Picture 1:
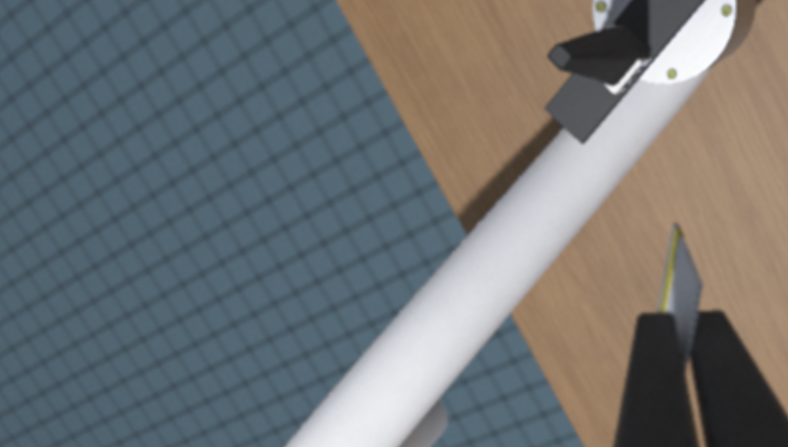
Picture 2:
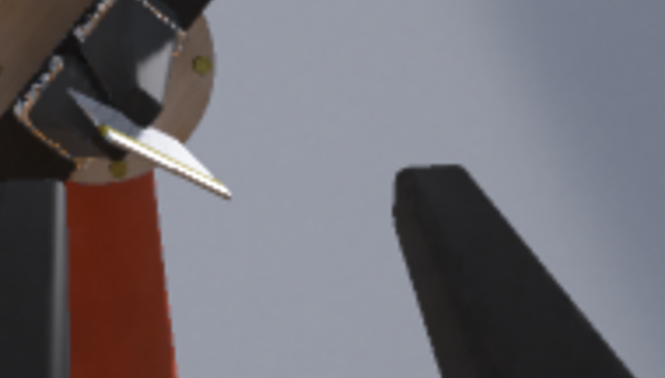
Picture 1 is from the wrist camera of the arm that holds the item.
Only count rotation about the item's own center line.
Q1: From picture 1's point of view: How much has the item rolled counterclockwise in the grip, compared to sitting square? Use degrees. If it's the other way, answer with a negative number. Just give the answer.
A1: -11
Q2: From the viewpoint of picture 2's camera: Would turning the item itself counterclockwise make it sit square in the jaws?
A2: No
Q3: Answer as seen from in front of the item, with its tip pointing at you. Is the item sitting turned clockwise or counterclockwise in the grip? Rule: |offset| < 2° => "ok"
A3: Counterclockwise
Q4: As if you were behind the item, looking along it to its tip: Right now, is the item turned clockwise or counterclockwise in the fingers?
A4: Clockwise
